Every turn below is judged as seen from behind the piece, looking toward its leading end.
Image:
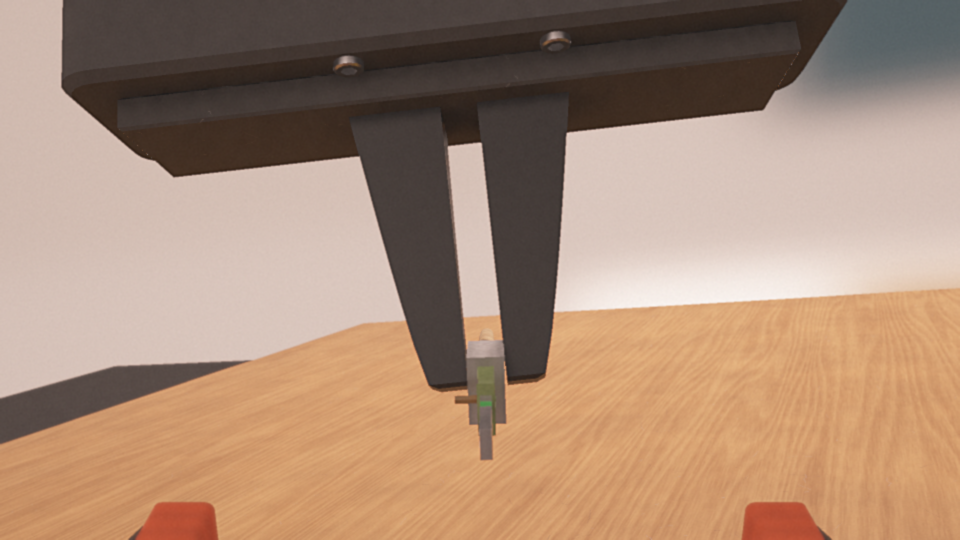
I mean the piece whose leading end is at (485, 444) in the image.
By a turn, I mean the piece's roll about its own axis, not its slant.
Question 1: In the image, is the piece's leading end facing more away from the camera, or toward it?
toward
